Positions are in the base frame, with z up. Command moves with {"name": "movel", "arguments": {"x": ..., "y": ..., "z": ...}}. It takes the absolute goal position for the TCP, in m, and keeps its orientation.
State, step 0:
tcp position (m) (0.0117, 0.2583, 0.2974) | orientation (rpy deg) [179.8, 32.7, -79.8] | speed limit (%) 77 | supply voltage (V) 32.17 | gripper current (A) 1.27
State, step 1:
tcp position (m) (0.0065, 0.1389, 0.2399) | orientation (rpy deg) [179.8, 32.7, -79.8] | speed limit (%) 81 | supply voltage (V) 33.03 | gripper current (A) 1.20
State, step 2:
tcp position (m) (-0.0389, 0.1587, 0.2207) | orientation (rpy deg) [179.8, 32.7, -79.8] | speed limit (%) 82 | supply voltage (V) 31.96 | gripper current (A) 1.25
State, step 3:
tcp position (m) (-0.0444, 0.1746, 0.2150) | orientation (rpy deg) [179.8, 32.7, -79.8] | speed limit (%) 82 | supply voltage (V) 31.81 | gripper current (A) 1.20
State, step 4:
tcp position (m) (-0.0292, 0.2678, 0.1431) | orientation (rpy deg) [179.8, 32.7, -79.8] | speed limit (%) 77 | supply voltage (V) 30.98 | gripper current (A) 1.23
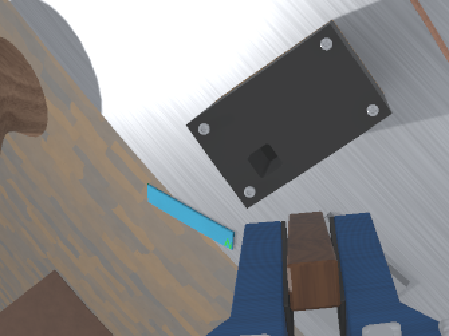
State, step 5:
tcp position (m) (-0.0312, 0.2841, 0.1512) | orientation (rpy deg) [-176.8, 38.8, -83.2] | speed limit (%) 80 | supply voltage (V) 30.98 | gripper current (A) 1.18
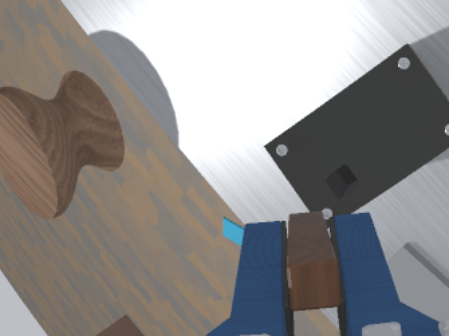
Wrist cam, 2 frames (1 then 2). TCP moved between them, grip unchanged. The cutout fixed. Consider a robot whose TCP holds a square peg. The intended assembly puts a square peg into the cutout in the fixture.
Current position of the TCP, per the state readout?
(-0.0312, 0.2841, 0.1512)

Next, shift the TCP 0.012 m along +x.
{"name": "movel", "arguments": {"x": -0.0192, "y": 0.2841, "z": 0.1512}}

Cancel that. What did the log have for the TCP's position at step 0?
(0.0117, 0.2583, 0.2974)
